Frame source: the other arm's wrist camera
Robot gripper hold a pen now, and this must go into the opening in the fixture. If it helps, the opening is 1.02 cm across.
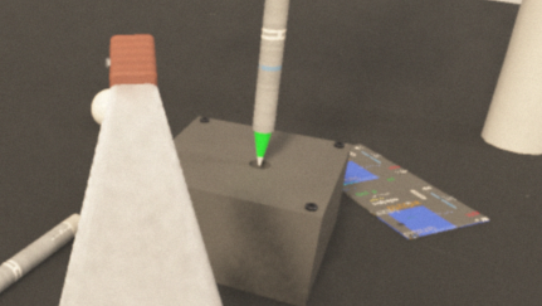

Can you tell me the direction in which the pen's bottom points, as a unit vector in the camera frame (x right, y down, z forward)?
[-0.01, 0.87, 0.49]
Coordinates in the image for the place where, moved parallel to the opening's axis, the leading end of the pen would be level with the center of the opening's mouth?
[259, 165]
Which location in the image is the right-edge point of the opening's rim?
[270, 165]
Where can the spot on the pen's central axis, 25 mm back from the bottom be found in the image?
[264, 113]
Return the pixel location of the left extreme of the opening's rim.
[248, 163]
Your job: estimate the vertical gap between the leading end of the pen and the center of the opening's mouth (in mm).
0.2
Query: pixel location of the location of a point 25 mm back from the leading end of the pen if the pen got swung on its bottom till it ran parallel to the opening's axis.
[265, 114]
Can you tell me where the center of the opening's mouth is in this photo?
[259, 164]
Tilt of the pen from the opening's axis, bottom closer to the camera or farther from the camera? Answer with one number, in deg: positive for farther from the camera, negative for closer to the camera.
0
